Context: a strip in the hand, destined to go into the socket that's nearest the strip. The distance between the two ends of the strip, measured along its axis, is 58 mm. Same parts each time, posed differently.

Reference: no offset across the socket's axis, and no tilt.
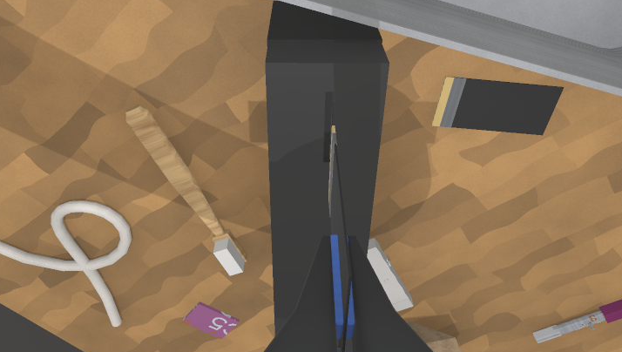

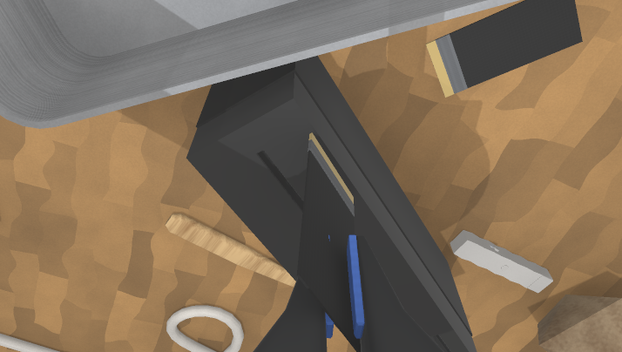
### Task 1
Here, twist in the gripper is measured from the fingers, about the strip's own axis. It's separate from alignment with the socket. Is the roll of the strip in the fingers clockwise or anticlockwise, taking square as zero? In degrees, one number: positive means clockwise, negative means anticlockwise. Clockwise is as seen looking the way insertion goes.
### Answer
-31
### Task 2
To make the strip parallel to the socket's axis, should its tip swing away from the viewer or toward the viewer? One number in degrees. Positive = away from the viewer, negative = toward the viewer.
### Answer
-2
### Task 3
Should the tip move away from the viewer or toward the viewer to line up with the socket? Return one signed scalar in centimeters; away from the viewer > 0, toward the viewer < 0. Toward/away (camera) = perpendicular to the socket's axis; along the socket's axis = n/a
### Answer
0.7
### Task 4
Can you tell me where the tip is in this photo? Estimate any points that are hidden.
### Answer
[332, 166]
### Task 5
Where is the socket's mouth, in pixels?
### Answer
[285, 183]
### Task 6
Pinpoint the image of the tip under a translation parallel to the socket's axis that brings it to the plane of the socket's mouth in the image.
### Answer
[332, 165]
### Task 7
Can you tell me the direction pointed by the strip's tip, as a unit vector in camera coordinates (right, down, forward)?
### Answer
[0.08, -0.52, 0.85]

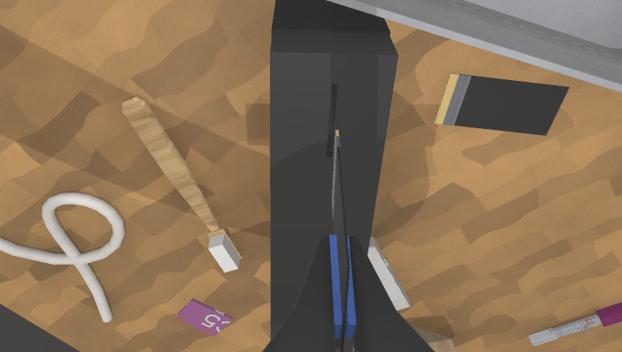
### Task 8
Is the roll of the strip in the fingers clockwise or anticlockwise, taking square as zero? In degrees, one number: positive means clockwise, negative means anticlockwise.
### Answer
0
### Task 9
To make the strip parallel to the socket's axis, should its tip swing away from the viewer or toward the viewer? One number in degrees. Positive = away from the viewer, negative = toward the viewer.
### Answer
-3
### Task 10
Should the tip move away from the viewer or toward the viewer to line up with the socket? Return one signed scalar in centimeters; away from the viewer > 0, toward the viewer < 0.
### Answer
-0.6
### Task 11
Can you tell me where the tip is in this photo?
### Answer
[335, 167]
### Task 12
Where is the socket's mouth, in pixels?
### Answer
[332, 122]
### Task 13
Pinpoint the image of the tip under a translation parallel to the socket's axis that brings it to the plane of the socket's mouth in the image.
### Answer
[331, 138]
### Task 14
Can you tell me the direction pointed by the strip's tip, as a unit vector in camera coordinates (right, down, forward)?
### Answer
[0.04, -0.50, 0.86]

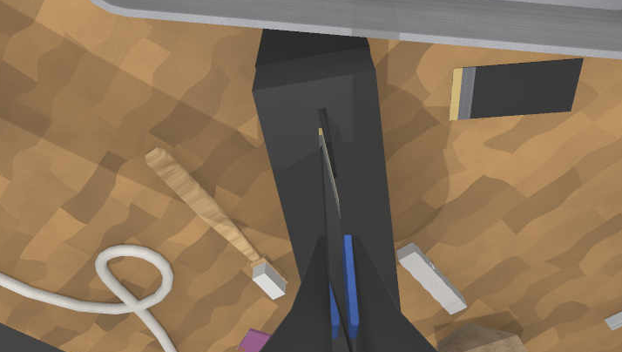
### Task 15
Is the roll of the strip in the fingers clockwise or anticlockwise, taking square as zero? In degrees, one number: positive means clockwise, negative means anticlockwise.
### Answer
-14
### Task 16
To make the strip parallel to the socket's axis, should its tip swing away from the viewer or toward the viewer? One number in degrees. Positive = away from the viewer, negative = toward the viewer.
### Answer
0
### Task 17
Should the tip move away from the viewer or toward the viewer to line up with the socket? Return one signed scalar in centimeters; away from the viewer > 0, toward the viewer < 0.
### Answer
0.2
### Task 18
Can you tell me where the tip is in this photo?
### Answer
[329, 165]
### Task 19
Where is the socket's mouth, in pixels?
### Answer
[328, 145]
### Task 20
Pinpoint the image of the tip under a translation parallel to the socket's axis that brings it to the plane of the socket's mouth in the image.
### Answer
[326, 139]
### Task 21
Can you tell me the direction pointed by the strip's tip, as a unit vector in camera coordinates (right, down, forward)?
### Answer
[0.02, -0.53, 0.85]

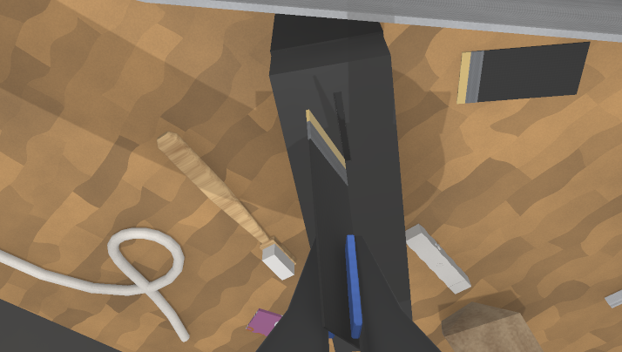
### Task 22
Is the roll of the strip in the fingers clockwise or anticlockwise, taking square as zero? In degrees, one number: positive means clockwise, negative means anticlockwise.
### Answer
-26
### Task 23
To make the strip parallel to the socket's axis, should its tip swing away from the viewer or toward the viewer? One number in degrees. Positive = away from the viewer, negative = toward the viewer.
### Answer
20
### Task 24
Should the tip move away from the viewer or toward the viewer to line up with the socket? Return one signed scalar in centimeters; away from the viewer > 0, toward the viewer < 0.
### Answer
1.3
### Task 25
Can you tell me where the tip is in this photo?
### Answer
[326, 136]
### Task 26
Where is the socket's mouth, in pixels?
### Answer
[342, 128]
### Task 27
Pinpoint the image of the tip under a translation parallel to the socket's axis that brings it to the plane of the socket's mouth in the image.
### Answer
[323, 97]
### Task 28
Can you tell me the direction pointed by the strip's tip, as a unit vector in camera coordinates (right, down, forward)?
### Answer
[-0.04, -0.81, 0.59]

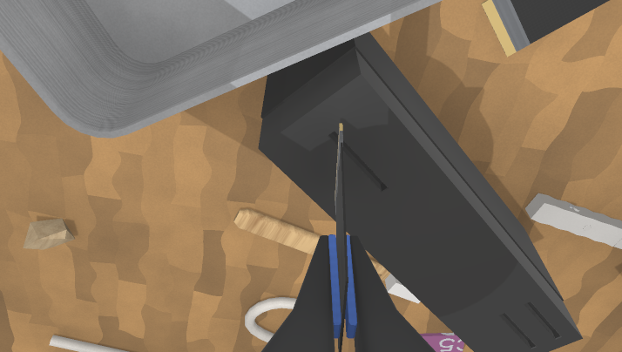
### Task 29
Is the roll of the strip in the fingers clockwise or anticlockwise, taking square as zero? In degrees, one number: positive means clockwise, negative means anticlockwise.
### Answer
0
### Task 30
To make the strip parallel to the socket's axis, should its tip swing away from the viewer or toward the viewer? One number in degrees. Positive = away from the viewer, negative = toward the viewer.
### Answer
1
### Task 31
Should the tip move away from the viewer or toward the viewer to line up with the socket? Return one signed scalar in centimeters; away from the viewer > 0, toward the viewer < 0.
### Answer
0.4
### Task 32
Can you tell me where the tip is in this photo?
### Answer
[338, 160]
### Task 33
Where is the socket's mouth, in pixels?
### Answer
[359, 162]
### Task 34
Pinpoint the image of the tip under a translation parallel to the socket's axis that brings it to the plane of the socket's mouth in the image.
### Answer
[338, 154]
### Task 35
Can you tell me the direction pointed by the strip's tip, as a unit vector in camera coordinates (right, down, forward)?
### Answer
[0.06, -0.58, 0.81]

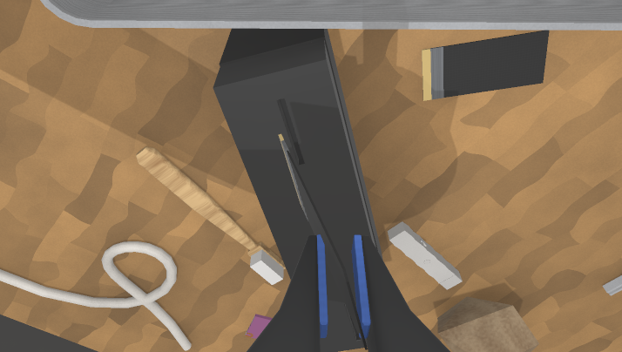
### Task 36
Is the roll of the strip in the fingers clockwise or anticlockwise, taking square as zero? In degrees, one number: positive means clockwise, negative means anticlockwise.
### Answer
-15
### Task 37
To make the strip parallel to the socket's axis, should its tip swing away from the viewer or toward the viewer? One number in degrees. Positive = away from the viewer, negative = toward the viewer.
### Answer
-4
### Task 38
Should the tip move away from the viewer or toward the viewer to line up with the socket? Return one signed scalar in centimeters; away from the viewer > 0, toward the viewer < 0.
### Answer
0.3
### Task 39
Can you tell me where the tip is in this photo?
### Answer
[291, 170]
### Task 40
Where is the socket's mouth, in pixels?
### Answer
[291, 133]
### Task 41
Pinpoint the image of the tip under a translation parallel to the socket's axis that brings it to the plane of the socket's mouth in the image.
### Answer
[292, 126]
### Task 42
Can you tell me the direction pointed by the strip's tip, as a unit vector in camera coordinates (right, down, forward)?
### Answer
[-0.24, -0.48, 0.84]

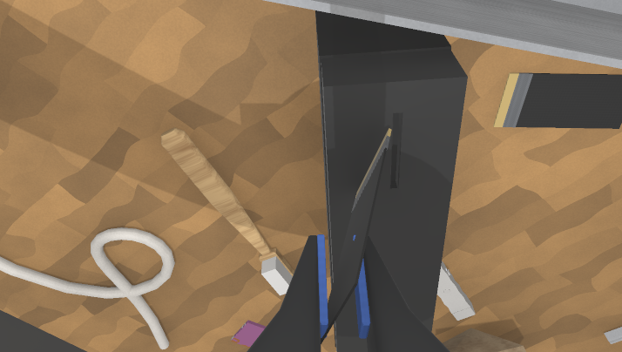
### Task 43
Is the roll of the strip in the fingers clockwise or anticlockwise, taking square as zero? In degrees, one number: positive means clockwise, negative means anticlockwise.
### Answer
16
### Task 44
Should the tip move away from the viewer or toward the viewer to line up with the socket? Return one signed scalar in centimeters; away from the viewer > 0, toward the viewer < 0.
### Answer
-0.1
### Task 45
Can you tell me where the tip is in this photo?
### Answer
[373, 162]
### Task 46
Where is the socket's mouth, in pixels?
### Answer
[395, 153]
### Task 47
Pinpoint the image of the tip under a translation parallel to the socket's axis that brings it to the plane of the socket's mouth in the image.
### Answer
[372, 160]
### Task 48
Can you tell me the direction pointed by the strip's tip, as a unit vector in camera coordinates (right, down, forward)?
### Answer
[0.27, -0.56, 0.78]
